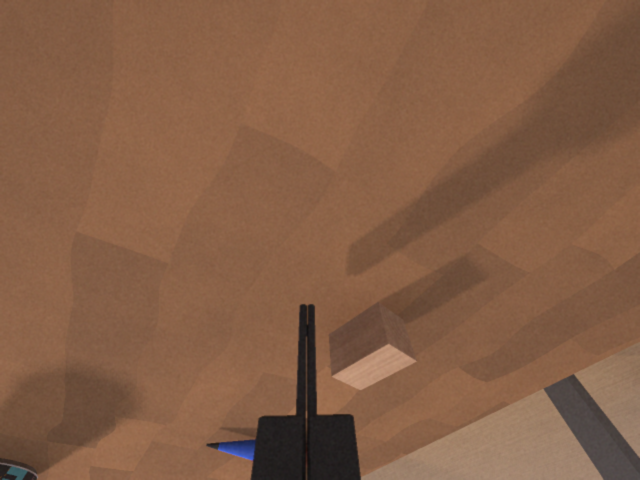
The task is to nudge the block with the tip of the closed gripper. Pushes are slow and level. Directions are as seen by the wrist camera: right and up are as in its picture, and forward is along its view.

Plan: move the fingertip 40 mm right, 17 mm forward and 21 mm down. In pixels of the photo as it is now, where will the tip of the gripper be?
(385, 348)

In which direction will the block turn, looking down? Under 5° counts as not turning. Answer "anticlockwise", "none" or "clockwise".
clockwise
